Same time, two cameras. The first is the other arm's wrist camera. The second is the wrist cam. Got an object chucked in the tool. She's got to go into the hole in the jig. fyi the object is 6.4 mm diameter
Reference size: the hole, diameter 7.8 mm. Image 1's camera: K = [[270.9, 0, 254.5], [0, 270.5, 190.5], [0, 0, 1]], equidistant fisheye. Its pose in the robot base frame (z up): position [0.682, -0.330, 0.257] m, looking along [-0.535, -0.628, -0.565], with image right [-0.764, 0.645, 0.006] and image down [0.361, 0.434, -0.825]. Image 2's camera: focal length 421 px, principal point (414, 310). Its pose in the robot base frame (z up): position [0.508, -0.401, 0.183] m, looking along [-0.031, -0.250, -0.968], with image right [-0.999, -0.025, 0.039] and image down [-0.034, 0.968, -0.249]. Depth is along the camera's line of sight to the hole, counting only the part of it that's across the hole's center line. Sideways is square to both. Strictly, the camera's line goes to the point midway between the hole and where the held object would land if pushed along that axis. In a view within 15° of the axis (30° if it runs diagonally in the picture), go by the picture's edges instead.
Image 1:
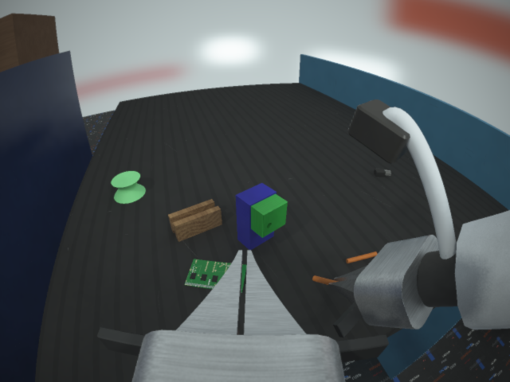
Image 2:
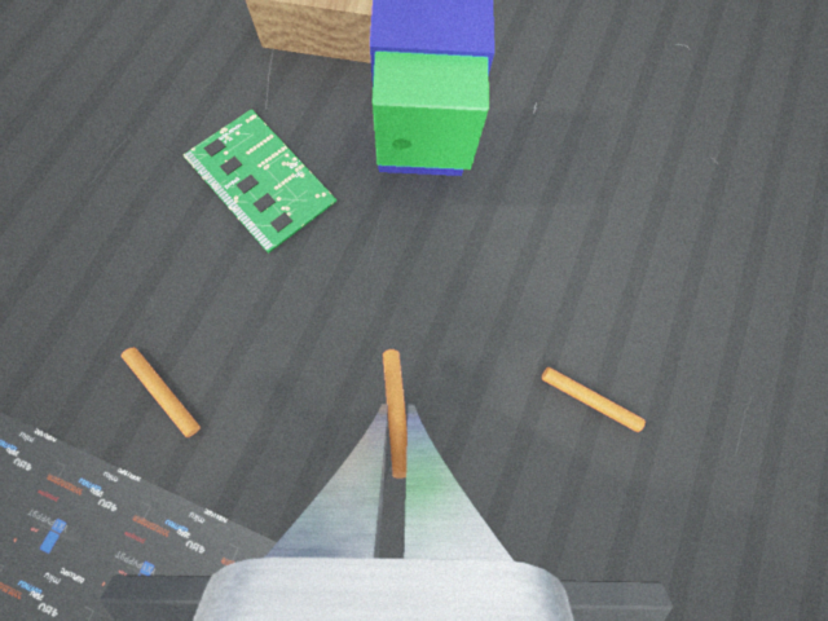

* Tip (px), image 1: (314, 278)
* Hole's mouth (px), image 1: (269, 225)
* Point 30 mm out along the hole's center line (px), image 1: (286, 238)
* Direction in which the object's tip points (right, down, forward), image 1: [-0.68, -0.03, 0.73]
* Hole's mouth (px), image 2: (402, 145)
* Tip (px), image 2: (390, 354)
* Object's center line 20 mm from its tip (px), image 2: (395, 399)
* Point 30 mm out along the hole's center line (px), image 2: (399, 214)
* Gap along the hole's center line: 78.8 mm
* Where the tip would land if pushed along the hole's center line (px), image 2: (397, 181)
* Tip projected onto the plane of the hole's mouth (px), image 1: (267, 241)
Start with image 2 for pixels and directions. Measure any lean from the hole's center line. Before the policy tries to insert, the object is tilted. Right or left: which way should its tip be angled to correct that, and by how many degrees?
Right, 7 degrees
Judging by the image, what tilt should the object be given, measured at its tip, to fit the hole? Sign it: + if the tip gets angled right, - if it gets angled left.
7°
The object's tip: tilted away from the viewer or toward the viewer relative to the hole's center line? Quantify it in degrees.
24 degrees away
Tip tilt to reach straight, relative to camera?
24° toward the camera.
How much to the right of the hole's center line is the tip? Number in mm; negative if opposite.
-1.3
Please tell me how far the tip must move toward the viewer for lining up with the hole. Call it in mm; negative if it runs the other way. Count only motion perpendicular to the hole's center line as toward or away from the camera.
26.5
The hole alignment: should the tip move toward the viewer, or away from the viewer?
Toward
